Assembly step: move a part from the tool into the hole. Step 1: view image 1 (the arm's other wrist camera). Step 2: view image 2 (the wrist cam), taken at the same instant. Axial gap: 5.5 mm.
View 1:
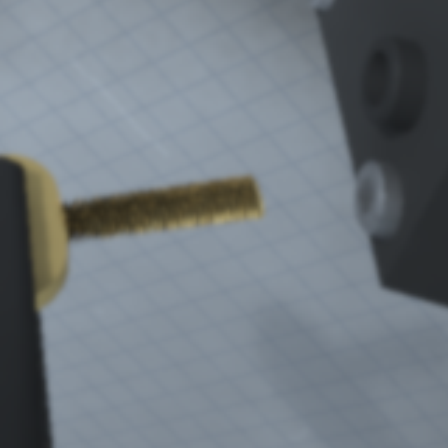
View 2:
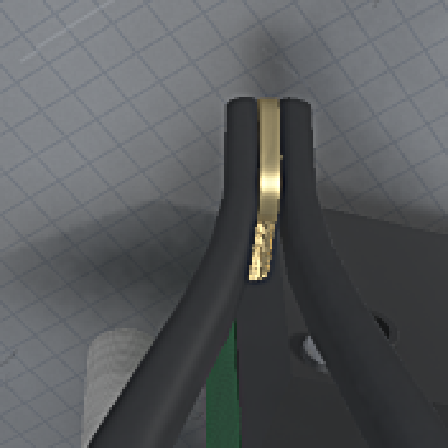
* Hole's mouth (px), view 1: [376, 78]
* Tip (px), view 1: [256, 196]
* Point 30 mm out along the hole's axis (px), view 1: [89, 3]
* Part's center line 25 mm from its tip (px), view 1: [50, 223]
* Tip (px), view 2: [254, 267]
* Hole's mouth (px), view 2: [374, 326]
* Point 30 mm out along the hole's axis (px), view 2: [439, 192]
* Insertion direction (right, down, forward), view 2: [-0.28, 0.85, 0.45]
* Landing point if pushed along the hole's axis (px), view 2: [245, 291]
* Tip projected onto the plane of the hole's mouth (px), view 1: [303, 210]
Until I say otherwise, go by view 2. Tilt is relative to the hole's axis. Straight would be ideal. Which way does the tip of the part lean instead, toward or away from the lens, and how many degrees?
Away from the lens, 21.4°
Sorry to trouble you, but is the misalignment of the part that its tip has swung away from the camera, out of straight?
Yes
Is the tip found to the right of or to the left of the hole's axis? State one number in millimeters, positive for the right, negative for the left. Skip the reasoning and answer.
-22.6
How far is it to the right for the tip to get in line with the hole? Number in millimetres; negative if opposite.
22.6
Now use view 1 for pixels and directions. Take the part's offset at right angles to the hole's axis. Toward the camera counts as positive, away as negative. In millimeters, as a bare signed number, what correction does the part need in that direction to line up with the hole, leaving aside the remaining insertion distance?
17.6
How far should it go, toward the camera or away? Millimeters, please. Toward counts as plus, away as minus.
+17.6 mm
